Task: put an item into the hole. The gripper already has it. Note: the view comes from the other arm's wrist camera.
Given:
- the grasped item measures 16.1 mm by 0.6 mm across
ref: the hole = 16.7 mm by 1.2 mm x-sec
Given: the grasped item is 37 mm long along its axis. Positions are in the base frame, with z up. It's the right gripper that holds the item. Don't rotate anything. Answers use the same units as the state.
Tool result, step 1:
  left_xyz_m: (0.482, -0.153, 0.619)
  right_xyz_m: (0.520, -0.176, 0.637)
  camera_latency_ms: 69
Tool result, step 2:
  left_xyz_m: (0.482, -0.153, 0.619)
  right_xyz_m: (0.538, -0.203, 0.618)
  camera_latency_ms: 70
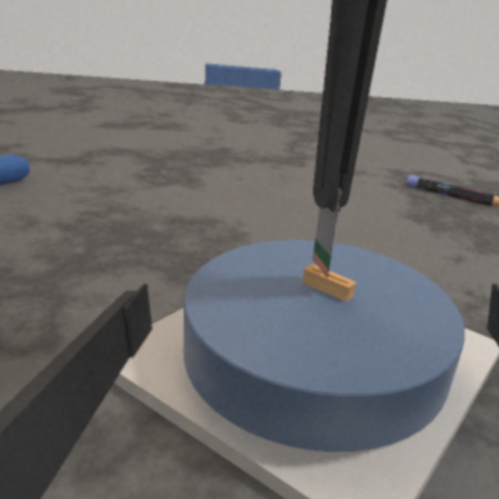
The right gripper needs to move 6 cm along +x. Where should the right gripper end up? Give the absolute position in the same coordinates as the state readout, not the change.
(0.598, -0.203, 0.618)
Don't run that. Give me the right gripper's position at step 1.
(0.520, -0.176, 0.637)
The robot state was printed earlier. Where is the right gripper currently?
(0.538, -0.203, 0.618)
